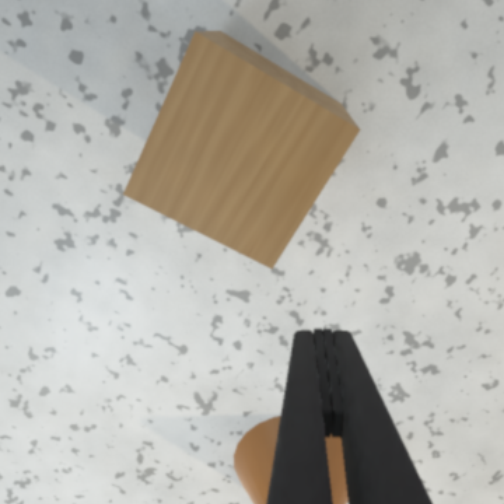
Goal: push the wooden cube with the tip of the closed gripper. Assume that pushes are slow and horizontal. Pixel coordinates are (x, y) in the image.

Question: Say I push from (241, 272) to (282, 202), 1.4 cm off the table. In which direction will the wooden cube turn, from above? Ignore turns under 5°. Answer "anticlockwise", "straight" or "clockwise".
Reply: anticlockwise
